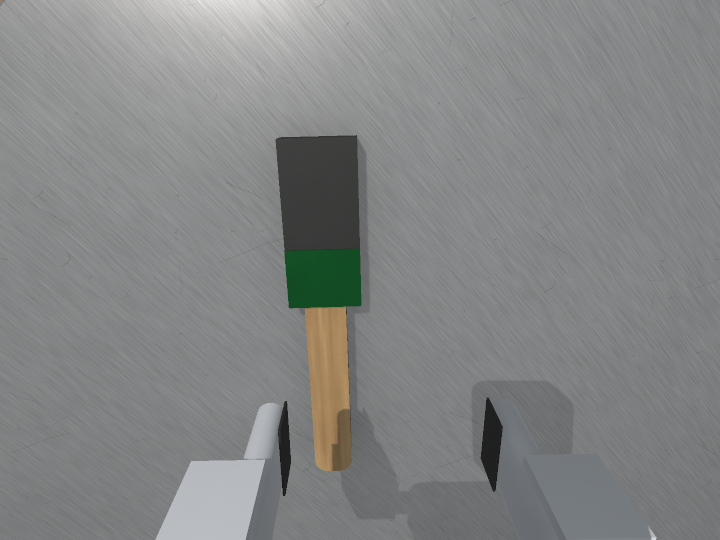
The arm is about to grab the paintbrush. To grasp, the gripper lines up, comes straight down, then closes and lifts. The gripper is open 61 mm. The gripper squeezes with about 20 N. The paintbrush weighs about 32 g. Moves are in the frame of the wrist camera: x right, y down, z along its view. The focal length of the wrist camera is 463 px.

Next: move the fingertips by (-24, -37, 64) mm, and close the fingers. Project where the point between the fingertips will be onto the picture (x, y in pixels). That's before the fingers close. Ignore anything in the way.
(326, 299)

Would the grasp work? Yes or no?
Yes
